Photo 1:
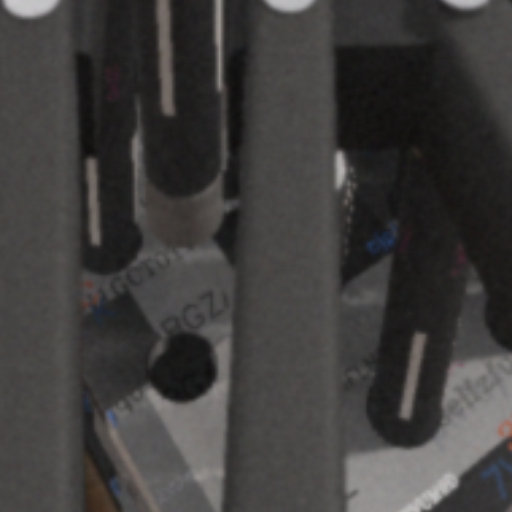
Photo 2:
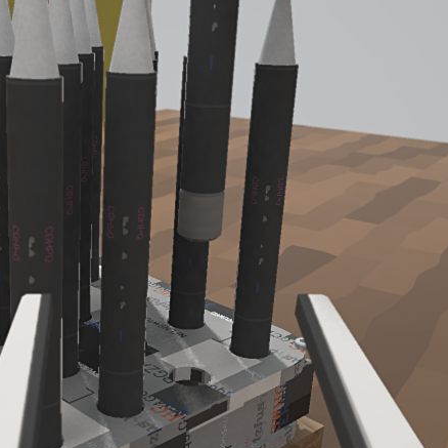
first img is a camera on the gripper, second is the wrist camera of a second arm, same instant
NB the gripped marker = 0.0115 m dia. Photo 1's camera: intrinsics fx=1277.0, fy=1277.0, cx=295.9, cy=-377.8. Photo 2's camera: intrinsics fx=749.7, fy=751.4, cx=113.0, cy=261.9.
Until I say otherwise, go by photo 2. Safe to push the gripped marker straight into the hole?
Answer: Yes. It's lined up and straight, so guide it straight in.
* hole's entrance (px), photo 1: (183, 364)
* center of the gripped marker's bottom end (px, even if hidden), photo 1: (185, 216)
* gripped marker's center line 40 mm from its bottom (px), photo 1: (178, 34)
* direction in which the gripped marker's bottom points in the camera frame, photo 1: [-0.02, 0.86, 0.52]
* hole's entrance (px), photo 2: (190, 375)
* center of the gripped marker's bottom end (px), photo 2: (199, 235)
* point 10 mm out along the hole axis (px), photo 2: (192, 342)
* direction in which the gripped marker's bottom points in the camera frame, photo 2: [-0.02, 0.93, 0.36]
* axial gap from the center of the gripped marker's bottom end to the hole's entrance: 40.9 mm
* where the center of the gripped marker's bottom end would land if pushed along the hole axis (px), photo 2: (189, 375)
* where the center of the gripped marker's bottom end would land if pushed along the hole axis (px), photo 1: (183, 364)
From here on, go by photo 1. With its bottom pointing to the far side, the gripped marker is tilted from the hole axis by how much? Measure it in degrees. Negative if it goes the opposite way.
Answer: -1
